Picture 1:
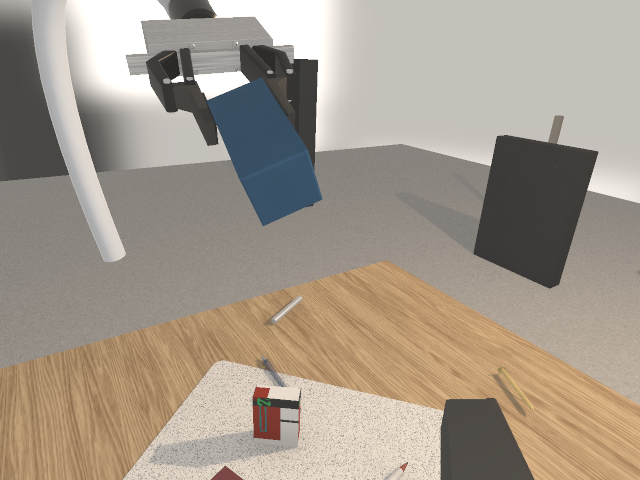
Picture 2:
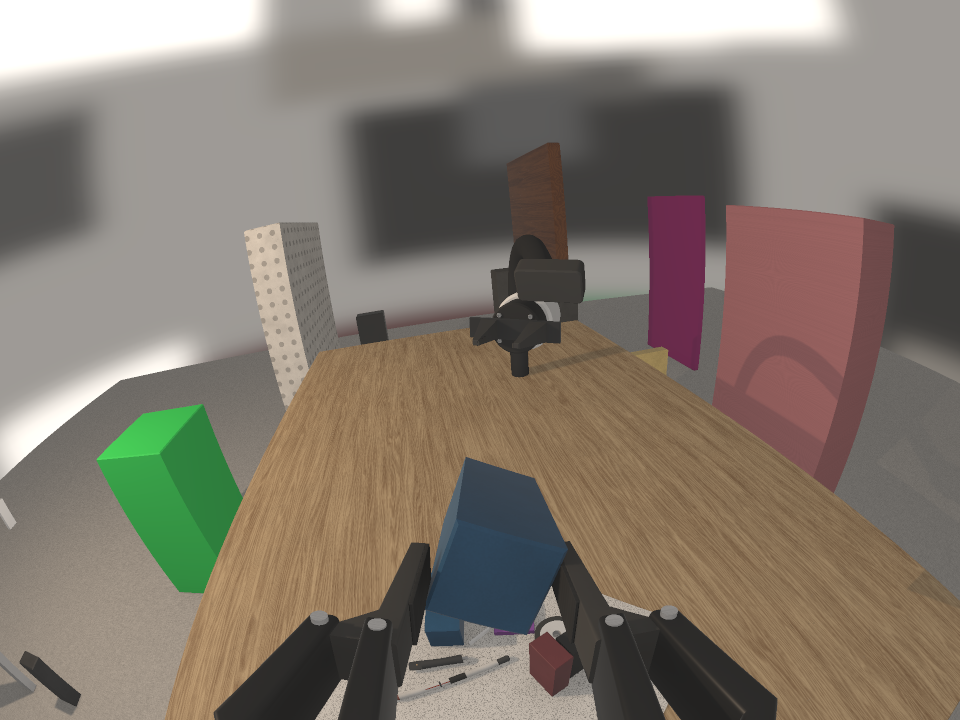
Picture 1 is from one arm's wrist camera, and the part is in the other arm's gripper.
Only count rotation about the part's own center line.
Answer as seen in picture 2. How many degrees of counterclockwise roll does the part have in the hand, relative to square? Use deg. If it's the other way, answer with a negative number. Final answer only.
-18.5

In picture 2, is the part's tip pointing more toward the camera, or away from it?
Away
